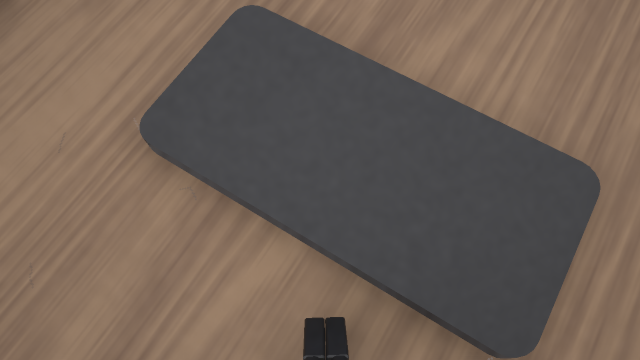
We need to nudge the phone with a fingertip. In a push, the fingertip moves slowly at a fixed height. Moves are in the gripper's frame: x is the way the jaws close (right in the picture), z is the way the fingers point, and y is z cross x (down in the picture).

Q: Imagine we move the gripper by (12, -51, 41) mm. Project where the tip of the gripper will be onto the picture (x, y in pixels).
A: (351, 160)

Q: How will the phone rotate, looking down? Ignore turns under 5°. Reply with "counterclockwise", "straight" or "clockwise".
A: straight

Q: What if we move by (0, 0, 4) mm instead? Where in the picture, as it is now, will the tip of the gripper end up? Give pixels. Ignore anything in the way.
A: (325, 331)
